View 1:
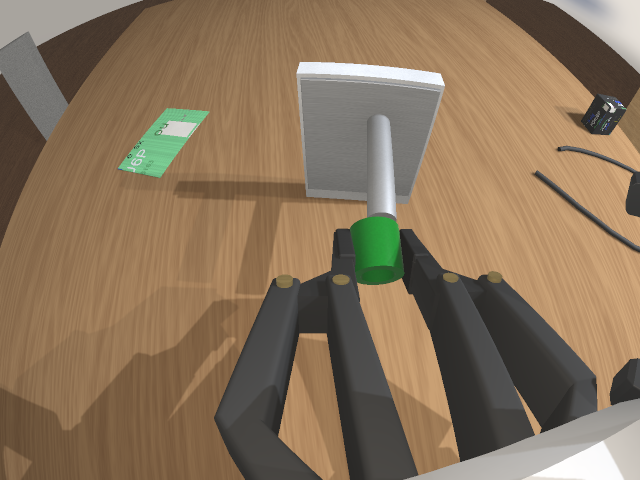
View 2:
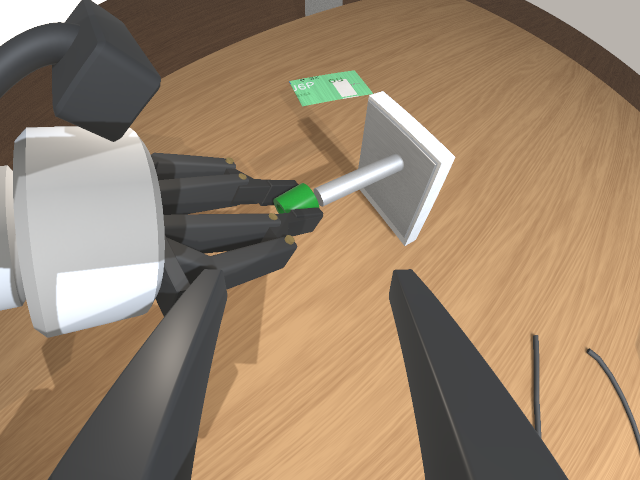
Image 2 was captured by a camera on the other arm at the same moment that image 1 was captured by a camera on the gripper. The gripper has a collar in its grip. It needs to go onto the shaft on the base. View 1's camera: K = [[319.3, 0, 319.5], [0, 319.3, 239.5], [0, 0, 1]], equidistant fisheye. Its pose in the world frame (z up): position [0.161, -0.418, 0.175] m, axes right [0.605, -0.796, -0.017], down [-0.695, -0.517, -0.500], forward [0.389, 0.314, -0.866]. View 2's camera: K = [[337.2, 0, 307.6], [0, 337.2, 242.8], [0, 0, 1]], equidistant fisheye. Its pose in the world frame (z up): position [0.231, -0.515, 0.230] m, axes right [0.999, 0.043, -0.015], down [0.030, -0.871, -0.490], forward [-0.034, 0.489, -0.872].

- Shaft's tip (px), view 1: x=381, y=221
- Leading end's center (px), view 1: x=374, y=229
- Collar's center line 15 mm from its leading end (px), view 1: x=377, y=264
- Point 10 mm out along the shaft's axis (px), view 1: x=381, y=242
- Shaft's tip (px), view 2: x=318, y=197
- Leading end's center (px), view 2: x=310, y=196
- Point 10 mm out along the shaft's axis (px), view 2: x=303, y=204
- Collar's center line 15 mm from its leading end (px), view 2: x=289, y=209
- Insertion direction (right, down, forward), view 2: [0.87, -0.43, 0.23]
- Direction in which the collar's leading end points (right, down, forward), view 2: [0.82, -0.52, 0.23]
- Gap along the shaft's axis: 4 mm
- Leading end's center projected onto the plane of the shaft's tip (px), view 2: x=315, y=194
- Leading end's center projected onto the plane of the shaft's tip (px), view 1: x=374, y=220
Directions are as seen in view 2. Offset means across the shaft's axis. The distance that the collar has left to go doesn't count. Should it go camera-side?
Yes.
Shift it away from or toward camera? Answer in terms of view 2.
Toward
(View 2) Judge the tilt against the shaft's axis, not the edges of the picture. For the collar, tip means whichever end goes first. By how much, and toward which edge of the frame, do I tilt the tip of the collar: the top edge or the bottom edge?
6° toward the bottom edge
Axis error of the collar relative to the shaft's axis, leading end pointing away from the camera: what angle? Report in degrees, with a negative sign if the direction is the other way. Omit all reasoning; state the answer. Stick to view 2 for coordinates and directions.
1
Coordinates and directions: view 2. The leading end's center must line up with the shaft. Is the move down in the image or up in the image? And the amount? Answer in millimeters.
Down, 2 mm
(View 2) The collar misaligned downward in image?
No
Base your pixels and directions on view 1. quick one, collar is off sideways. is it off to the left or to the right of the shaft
to the left
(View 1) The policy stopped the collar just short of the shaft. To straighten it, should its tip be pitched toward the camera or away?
Its tip should be pitched away from the camera.
